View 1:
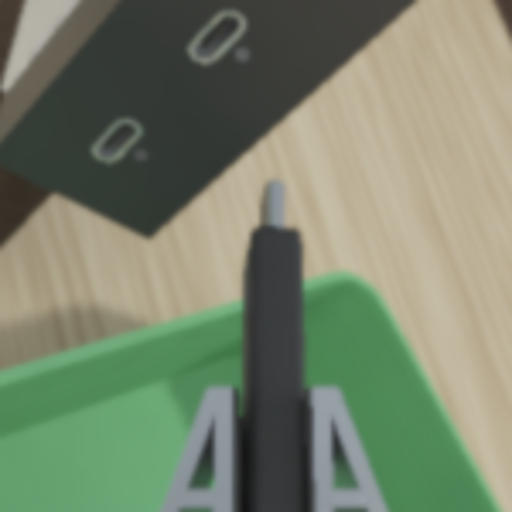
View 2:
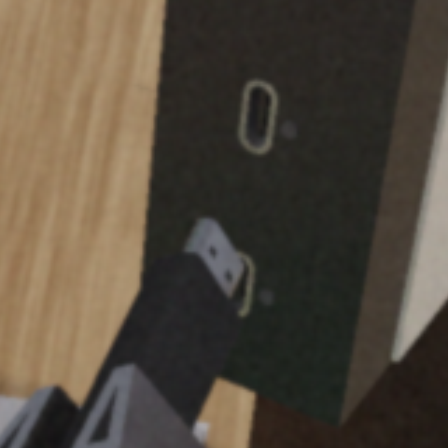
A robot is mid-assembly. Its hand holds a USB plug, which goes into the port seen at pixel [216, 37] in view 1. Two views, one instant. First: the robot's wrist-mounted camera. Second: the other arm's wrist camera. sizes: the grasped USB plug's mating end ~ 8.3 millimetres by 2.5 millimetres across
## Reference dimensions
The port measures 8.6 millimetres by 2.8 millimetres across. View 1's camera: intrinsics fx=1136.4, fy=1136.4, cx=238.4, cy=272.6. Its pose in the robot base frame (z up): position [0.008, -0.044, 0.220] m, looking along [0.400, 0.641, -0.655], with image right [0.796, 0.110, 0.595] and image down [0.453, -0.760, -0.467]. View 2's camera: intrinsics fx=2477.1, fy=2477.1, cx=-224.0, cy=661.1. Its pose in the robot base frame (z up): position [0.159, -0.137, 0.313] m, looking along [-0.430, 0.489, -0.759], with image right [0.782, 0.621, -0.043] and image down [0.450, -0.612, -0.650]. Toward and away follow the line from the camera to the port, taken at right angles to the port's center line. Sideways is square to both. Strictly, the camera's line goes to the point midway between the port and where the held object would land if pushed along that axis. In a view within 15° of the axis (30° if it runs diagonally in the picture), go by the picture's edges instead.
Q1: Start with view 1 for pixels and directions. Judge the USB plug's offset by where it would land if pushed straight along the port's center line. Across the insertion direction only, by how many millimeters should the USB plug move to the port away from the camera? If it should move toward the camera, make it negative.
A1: -2 mm
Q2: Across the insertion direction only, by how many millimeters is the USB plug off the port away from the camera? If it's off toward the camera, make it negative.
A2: +2 mm
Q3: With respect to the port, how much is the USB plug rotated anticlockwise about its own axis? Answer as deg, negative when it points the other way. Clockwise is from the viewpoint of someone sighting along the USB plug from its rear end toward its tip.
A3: 31
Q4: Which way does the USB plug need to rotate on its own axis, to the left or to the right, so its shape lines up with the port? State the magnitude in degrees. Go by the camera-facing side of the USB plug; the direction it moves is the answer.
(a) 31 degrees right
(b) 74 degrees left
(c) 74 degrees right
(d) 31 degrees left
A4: a
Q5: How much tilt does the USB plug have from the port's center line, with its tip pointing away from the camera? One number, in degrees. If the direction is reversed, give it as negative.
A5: -12
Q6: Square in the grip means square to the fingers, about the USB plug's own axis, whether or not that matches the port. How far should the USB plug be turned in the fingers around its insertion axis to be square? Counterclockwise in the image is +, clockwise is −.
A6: 6°
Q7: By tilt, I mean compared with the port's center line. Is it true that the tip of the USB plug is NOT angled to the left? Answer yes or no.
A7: no
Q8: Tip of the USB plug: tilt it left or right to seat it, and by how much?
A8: Right by 4°
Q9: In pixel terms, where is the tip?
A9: [271, 196]
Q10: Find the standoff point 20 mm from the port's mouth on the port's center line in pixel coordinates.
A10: [203, 146]
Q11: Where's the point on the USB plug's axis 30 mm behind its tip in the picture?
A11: [273, 437]
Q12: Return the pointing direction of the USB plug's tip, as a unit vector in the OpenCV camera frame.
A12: [0.01, -0.90, 0.44]
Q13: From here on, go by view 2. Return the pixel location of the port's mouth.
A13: [258, 117]
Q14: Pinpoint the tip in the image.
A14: [221, 244]
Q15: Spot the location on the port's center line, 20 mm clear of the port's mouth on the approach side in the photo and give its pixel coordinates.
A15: [172, 211]
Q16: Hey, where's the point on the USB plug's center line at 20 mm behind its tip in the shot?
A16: [156, 378]
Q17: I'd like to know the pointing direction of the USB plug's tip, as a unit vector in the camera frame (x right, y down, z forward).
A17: [0.42, -0.78, 0.47]
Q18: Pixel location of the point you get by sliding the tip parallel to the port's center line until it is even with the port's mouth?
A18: [328, 122]
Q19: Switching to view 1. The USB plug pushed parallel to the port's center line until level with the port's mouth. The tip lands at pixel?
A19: [280, 57]
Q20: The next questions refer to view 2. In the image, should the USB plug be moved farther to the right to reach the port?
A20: No
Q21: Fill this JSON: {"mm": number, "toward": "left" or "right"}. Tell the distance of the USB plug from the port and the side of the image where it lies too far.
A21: {"mm": 6, "toward": "right"}
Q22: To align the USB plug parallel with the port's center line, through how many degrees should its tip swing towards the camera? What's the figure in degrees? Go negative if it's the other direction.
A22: -2
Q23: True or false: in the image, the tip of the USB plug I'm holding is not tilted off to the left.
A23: False
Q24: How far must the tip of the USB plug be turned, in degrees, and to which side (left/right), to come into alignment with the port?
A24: 12 degrees, right
